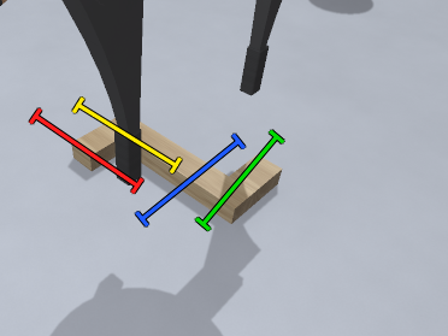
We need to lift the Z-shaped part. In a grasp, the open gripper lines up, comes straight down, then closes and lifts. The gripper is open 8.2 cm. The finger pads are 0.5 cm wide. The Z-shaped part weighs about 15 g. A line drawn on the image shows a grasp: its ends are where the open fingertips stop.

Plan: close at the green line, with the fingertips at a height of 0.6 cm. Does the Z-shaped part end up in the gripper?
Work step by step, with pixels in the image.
Open fingertips: [203, 224] and [276, 136]
Way in: clear.
The fingers overlap it by 0.5 cm from their tips.
Width at the pads: 4.0 cm
Once gripped, the pads press on it head-on.
Weight: about 15 g
Center of mass: [173, 163], 3.6 cm horizontally from the middle of where it's gripped
The pads can hold that.
Answer: Yes.
